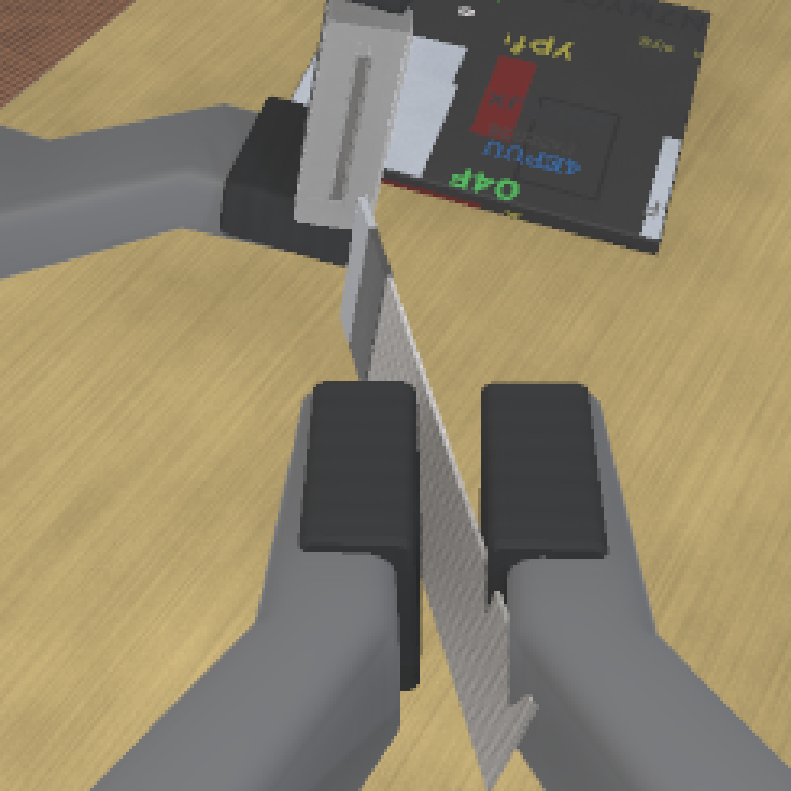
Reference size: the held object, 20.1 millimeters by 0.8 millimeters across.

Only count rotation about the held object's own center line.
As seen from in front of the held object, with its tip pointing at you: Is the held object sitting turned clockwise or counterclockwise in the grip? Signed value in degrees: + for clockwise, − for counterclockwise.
-10
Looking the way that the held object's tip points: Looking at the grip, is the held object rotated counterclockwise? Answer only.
No
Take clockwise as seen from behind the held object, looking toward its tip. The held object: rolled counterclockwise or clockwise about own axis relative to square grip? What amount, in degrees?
Clockwise, 10°
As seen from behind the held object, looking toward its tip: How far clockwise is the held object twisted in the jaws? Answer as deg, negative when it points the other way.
+10
